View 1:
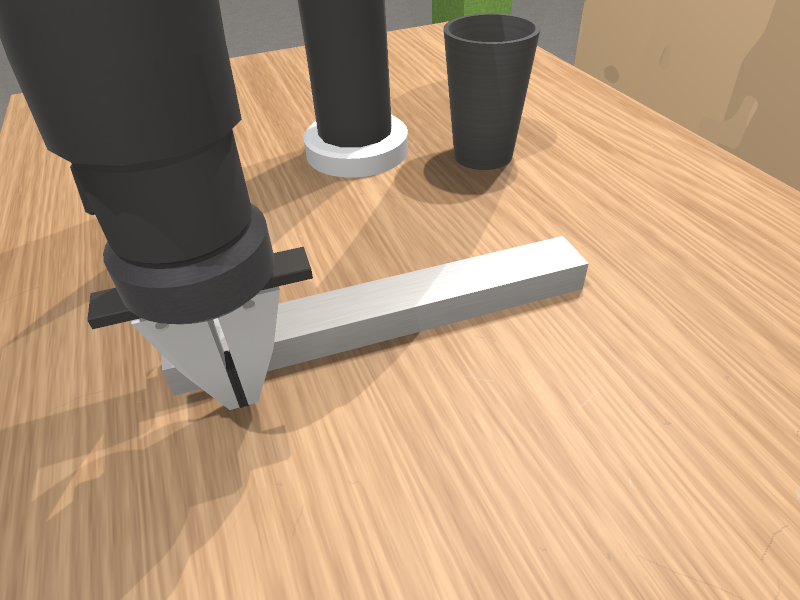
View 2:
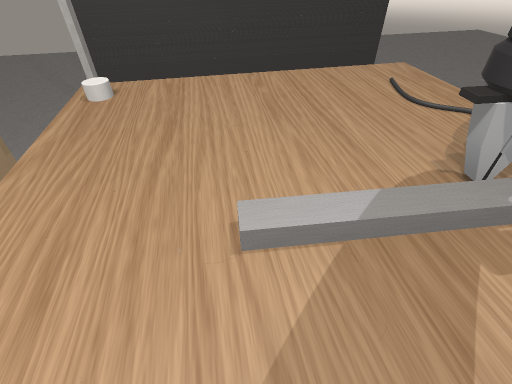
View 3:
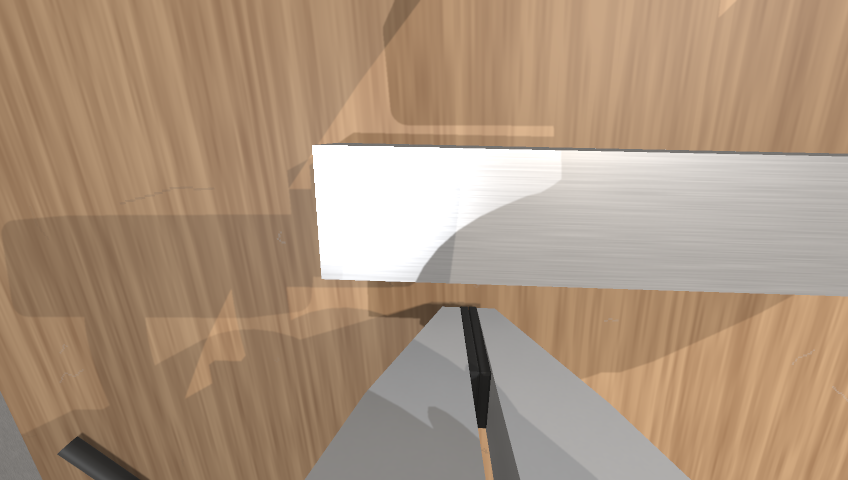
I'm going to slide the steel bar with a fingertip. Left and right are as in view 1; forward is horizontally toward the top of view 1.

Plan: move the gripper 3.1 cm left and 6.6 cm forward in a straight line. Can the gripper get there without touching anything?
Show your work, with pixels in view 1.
Path of the gripper's tip: (242, 397) to (214, 311)
Height above the table: 0.7 cm to 0.7 cm
After 1.3 cm, a finger hits the steel bar at (211, 357).
Answer: No.
